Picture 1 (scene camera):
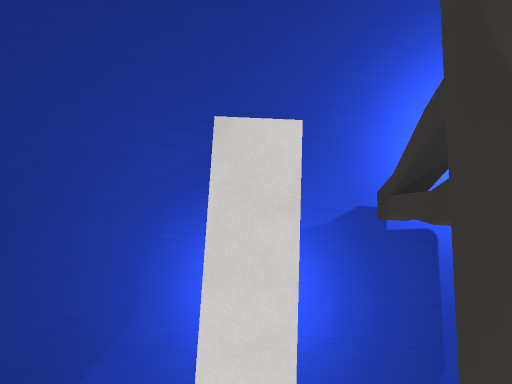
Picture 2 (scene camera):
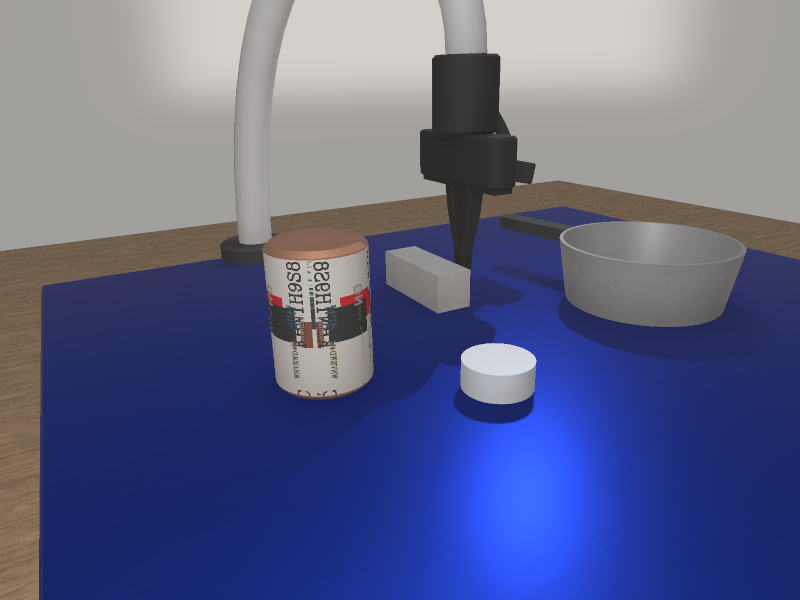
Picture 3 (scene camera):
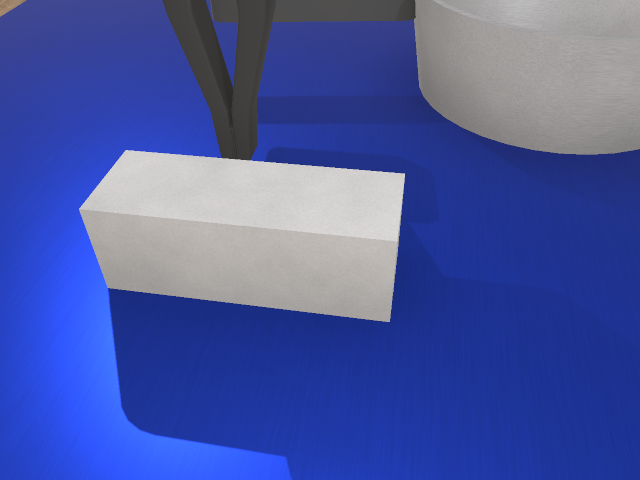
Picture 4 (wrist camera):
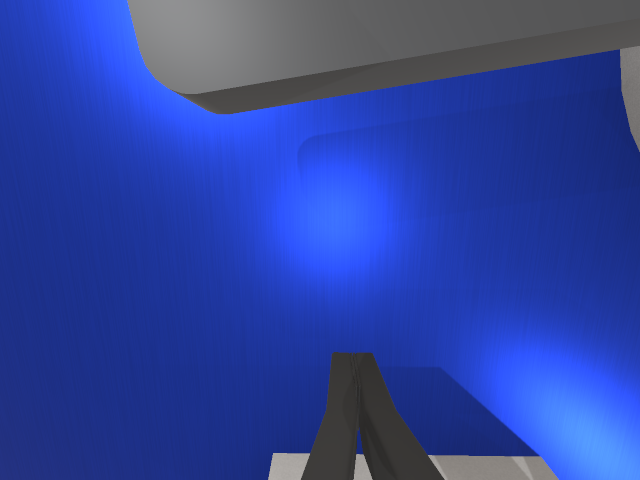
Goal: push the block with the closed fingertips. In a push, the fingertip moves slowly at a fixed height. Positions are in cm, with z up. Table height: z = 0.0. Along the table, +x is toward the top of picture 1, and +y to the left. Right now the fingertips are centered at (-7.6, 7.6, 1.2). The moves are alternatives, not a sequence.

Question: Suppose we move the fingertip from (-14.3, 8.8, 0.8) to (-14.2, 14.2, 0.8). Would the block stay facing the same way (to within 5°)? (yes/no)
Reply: no

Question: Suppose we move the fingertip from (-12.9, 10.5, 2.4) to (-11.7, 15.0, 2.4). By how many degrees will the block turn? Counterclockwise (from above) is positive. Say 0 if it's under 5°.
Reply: -30

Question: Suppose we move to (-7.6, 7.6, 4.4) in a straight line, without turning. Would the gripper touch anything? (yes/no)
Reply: no
